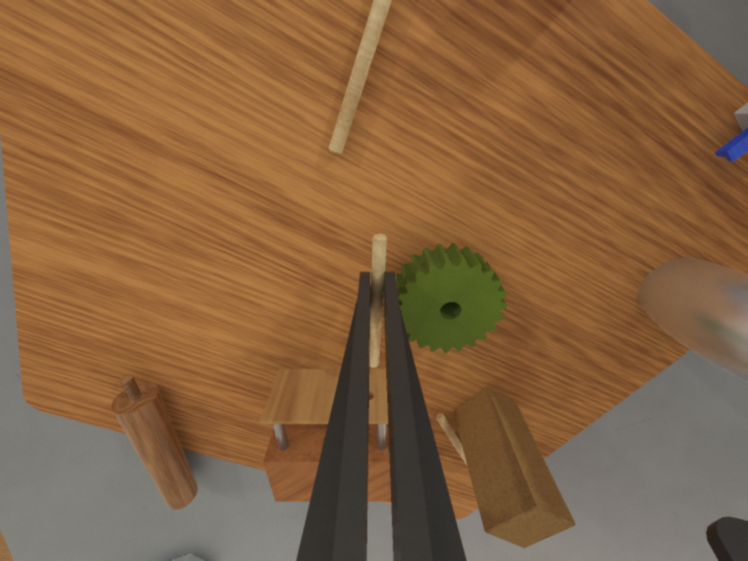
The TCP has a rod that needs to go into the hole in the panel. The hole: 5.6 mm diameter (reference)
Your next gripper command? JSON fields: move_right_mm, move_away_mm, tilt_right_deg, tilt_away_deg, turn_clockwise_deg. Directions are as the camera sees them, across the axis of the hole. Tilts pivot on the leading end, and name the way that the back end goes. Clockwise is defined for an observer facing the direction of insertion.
{"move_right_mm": -2.4, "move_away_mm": -1.2, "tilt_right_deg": -2, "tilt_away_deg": 0, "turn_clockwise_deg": 0}
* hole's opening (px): (368, 395)
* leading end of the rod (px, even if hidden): (373, 364)
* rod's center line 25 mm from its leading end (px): (375, 320)
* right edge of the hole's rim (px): (374, 395)
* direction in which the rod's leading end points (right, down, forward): [-0.04, 0.87, 0.48]
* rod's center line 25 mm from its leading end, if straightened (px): (373, 320)
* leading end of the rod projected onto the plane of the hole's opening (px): (373, 393)
